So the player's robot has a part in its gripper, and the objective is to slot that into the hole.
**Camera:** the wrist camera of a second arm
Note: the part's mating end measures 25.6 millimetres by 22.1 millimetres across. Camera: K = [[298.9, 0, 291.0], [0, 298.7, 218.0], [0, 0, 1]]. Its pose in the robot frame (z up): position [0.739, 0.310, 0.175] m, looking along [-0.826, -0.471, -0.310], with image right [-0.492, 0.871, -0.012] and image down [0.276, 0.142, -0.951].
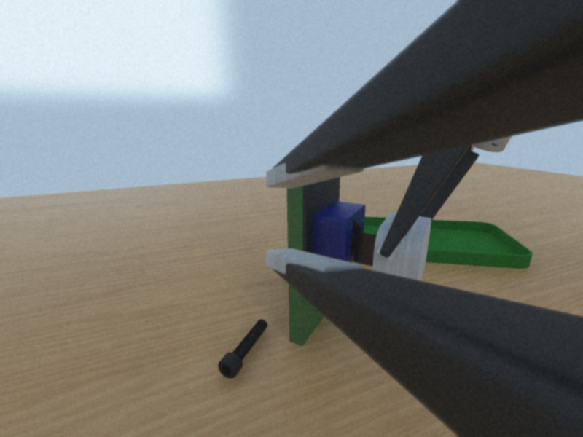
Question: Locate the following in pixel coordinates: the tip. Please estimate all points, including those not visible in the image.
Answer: (357, 243)
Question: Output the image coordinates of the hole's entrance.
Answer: (355, 236)
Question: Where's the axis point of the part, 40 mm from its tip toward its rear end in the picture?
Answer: (411, 253)
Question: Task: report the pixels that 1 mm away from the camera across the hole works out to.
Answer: 0.4
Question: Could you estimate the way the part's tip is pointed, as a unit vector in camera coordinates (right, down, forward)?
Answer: [-0.87, -0.14, 0.47]
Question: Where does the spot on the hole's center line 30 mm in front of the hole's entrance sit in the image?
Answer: (395, 243)
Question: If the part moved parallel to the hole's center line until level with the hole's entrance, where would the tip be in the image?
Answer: (354, 243)
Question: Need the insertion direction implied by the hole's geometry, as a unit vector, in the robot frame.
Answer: [0.00, -1.00, 0.00]
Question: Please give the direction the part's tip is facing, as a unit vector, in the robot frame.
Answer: [0.00, -1.00, 0.00]
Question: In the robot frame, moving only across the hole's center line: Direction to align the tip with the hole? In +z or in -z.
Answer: +z
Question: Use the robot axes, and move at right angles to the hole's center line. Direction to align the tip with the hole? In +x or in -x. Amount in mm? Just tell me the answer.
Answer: -x, 1.9 mm
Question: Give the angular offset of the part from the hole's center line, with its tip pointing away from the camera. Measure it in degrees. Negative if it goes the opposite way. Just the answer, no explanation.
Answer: 0
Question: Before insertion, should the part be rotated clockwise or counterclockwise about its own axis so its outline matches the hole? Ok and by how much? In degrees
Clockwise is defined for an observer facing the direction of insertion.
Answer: 0 deg
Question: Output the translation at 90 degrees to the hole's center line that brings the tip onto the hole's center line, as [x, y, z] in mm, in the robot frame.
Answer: [-1.9, 0.0, 5.0]
